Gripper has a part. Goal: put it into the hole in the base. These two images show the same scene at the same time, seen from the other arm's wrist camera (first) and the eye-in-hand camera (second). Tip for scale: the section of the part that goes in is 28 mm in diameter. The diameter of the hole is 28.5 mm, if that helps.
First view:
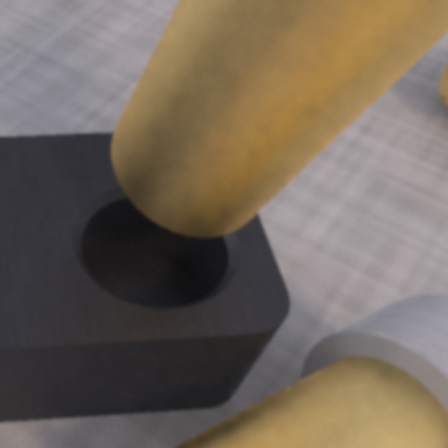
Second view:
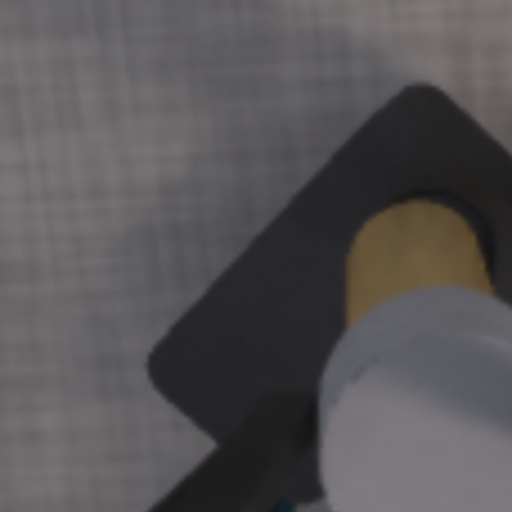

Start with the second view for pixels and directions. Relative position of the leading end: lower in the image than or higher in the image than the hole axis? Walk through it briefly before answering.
Leading end at (414, 259), hole at (431, 255)
Gap along the axis ≈ 13.8 mm
Pushed straight in, it lands at (428, 237)
Its miss has a component of 18.3 px toward the top of the picture
Scale that way ≈ 4.18 px/mm
Offset = 18.3 / 4.18 = 4.4 mm
=> Higher

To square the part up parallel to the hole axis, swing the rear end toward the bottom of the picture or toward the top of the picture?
Up

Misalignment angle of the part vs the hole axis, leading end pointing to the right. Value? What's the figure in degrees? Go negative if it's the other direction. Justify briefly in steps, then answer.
Leading end at (414, 259)
50 mm back along its center line: (432, 376)
If it were straight, that would be at (345, 366)
The difference has a component of 83.1 px to the right
At about 5.74 px/mm, that's 83.1 / 5.74 = 14.5 mm
Its rear end leans asin(14.5 / 50) = 17° that way, so its leading end points to the left
=> -17
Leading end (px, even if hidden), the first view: (184, 170)
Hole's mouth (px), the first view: (156, 242)
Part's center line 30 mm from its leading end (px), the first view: (291, 26)
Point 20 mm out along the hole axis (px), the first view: (181, 155)
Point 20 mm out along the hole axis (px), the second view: (410, 290)
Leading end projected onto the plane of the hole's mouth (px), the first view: (166, 227)

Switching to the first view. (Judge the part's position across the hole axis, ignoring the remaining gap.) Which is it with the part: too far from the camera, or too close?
Too far from the camera, 4.3 mm.

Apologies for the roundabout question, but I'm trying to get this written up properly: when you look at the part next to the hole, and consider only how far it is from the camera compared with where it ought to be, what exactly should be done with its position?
Move it closer to the camera
